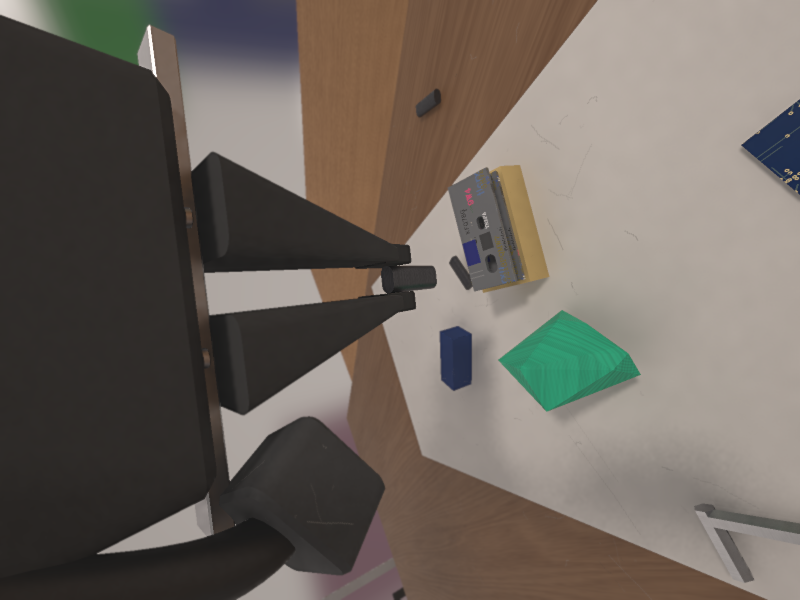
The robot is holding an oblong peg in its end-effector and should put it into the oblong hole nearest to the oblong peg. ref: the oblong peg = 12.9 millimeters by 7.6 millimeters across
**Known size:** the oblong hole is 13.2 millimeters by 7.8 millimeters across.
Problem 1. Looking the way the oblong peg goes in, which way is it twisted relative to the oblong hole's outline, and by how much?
Clockwise, 8°
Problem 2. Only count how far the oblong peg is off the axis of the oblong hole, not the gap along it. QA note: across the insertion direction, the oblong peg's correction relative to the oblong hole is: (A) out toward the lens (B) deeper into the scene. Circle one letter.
A
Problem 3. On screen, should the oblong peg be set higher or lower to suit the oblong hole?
higher
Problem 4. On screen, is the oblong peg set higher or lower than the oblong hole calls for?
lower
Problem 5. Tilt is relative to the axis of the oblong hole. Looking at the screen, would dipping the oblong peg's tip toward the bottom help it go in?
No
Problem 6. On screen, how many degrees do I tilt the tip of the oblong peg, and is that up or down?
3°, up
